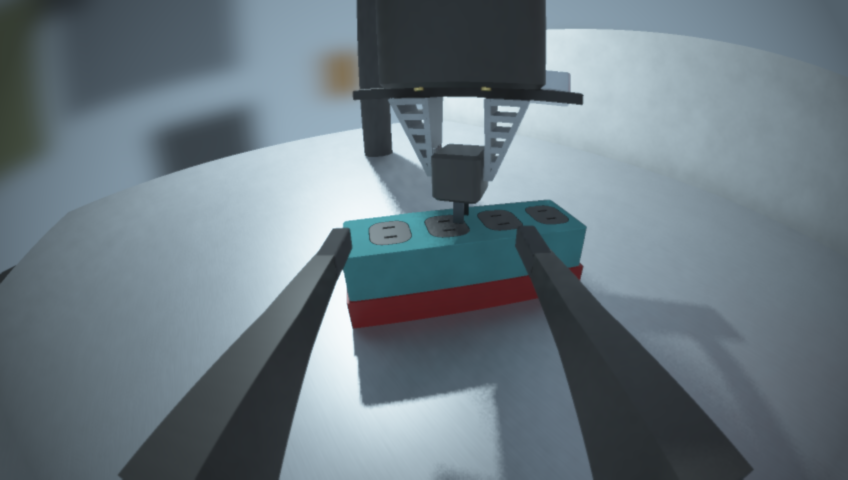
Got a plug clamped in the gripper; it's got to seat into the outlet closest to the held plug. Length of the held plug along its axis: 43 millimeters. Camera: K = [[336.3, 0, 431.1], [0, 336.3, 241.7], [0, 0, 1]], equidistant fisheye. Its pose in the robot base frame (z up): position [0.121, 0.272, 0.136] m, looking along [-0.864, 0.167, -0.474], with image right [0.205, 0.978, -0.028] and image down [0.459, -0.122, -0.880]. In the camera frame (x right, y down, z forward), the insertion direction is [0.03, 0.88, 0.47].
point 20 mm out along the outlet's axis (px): (446, 194)
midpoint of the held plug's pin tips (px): (461, 219)
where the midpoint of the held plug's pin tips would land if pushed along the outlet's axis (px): (461, 223)
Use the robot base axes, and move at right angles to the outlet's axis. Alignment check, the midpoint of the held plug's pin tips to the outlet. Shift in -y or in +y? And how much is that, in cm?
0.92 cm -y
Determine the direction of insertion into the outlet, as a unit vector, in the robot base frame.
[0.00, 0.00, -1.00]
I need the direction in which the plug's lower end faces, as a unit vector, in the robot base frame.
[0.00, 0.00, -1.00]
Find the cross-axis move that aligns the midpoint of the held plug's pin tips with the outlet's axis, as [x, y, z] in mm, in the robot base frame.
[-0.1, -9.2, 0.0]
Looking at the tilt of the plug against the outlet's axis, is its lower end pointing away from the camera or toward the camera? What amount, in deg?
0°
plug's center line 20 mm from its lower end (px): (461, 188)
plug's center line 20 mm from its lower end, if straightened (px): (461, 188)
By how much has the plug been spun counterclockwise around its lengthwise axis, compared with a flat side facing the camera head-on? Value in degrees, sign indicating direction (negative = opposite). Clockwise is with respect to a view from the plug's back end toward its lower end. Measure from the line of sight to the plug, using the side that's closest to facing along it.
-14
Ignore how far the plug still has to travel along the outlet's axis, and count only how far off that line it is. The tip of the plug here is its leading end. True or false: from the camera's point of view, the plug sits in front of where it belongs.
False
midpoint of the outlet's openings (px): (446, 225)
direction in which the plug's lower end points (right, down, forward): [0.03, 0.88, 0.47]
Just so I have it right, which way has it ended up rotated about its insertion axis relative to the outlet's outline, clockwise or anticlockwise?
Clockwise
